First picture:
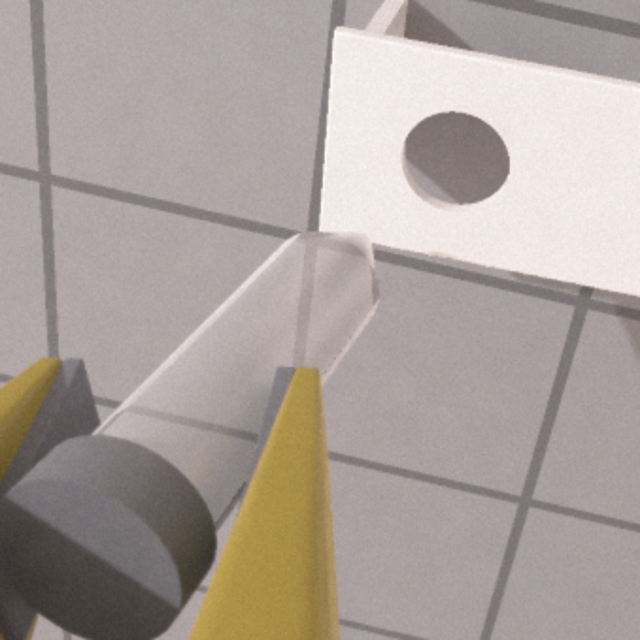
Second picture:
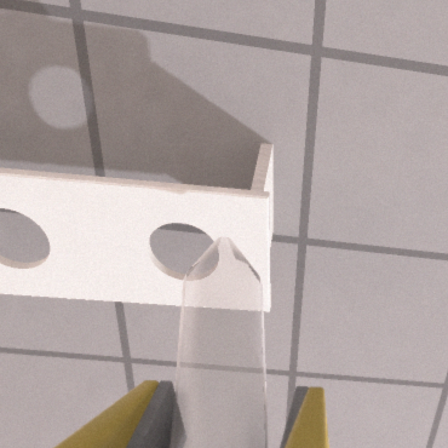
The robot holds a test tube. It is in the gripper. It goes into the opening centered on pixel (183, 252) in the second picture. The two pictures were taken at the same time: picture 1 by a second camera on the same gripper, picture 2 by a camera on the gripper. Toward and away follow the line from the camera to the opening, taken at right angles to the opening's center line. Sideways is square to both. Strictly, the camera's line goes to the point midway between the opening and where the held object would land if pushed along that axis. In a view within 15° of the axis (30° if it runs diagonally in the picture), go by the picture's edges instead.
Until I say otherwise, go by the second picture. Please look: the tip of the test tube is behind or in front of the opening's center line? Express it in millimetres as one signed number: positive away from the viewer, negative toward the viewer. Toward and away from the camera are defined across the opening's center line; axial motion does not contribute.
-13.5
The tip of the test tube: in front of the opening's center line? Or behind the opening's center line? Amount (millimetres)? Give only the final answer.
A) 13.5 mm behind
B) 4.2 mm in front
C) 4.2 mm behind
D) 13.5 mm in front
D
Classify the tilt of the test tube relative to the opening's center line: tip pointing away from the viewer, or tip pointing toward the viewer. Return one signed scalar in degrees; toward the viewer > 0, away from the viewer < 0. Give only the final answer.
2
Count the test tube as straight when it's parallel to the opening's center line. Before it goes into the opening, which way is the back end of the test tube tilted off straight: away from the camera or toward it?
The back end is tilted 2° away from the camera.
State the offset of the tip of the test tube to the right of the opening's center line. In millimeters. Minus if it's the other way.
7.9
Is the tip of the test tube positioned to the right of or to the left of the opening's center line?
right
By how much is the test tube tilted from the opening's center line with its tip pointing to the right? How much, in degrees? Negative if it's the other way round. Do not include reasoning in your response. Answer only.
-8
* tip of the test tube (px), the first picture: [359, 243]
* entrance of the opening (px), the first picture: [455, 163]
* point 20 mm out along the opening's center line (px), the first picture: [432, 225]
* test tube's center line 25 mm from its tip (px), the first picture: [294, 320]
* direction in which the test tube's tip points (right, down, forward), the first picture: [0.25, -0.46, 0.85]
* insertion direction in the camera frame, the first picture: [0.15, -0.55, 0.82]
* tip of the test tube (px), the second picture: [224, 243]
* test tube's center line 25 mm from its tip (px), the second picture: [222, 324]
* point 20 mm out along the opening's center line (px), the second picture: [166, 305]
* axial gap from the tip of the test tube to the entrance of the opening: 10.6 mm
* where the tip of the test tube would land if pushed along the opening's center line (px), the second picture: [230, 217]
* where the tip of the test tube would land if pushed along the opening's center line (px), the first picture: [374, 211]
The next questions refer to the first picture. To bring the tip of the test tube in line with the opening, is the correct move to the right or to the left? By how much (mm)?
8.6 mm right
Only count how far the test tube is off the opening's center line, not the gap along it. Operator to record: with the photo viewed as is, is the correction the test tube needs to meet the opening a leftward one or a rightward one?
Rightward
